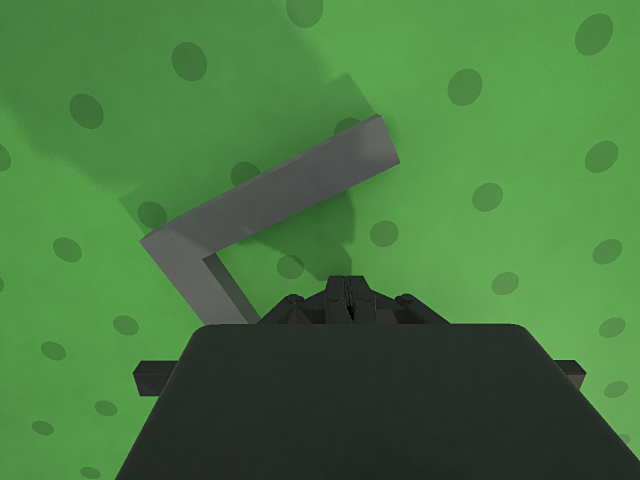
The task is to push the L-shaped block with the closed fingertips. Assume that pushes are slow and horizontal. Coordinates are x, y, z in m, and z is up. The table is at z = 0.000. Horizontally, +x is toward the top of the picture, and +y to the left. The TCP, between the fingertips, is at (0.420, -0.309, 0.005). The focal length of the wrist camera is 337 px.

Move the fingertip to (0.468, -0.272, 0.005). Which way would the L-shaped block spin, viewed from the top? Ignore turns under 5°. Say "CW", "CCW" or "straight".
CCW

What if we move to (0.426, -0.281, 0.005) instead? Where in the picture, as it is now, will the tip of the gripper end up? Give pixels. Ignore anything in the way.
(281, 275)
